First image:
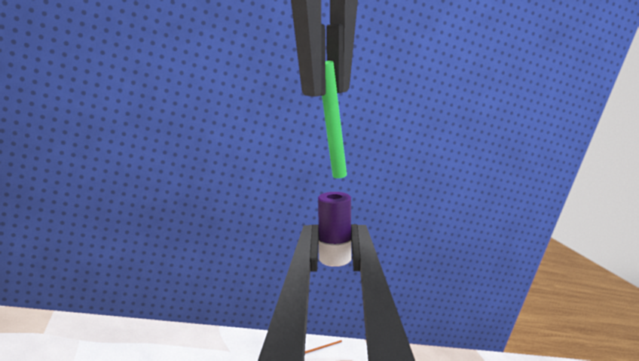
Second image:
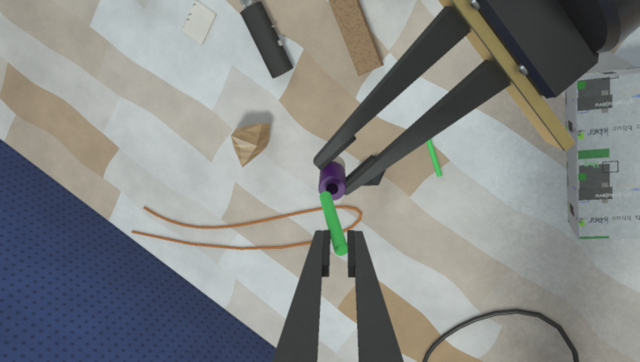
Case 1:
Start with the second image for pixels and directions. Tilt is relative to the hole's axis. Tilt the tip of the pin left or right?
Right

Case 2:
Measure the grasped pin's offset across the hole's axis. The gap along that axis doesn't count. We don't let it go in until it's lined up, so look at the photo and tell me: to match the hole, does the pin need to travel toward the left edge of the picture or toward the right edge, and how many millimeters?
Toward the right edge, 2.6 mm

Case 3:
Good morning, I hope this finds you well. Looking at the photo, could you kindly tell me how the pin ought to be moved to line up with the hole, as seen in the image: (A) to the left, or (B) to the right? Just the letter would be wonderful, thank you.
B

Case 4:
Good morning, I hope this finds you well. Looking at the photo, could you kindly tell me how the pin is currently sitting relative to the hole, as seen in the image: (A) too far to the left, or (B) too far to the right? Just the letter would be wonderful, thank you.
A
